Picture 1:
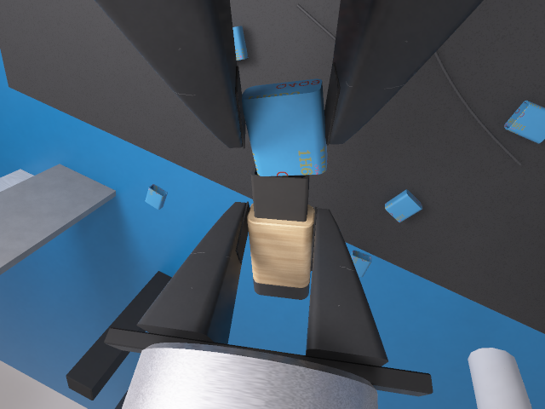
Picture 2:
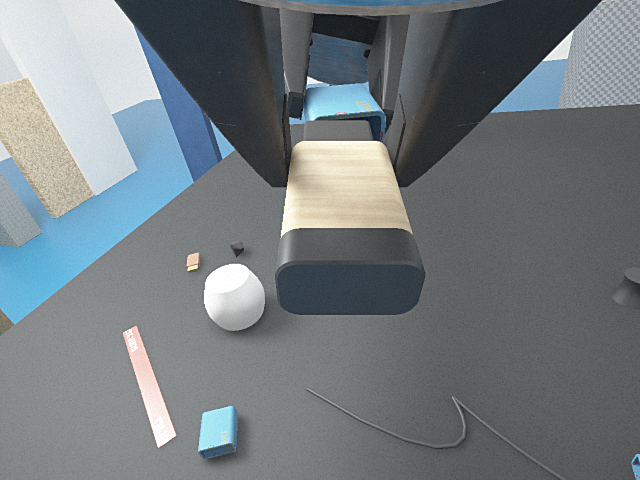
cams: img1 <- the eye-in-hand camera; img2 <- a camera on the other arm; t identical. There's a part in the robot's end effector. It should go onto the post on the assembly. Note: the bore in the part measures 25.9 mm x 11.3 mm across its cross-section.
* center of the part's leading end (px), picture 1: (292, 166)
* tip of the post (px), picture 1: (280, 170)
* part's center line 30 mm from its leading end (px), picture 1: (282, 97)
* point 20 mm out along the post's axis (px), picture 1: (280, 127)
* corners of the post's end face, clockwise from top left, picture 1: (255, 162), (310, 165), (308, 179), (250, 175)
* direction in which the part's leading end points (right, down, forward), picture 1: [0.17, 0.78, 0.60]
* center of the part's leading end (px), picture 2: (349, 132)
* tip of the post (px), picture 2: (336, 133)
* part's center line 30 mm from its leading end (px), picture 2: (335, 104)
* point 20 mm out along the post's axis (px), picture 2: (335, 113)
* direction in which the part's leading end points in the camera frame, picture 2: [0.14, 0.64, -0.75]
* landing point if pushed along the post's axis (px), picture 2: (349, 134)
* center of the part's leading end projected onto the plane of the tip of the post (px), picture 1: (292, 170)
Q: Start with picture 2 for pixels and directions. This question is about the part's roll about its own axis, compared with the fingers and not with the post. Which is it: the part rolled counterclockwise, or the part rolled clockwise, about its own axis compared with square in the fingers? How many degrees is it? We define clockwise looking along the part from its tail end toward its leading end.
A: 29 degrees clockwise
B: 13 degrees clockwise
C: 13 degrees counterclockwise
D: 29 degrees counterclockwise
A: B
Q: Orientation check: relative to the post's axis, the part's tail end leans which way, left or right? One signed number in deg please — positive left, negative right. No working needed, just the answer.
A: 8
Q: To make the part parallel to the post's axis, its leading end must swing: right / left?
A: left
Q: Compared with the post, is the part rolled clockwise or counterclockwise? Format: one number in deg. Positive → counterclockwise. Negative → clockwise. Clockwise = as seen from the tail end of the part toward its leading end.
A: -2
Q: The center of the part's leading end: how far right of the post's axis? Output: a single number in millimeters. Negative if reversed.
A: 5.0
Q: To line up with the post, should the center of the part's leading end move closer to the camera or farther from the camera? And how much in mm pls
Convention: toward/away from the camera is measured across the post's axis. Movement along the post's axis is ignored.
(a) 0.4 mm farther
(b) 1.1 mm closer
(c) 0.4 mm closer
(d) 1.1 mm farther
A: b
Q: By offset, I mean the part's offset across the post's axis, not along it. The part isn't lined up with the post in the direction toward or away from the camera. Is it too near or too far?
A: Too far
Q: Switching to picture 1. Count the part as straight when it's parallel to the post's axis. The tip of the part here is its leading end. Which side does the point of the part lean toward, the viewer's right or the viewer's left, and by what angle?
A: The viewer's right, 8°
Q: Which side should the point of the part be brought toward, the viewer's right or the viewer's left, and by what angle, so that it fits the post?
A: The viewer's left, 8°
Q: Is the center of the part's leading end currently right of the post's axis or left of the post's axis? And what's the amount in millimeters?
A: right, 5.1 mm
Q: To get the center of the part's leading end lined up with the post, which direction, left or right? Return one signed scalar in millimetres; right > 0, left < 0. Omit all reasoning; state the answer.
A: -5.1
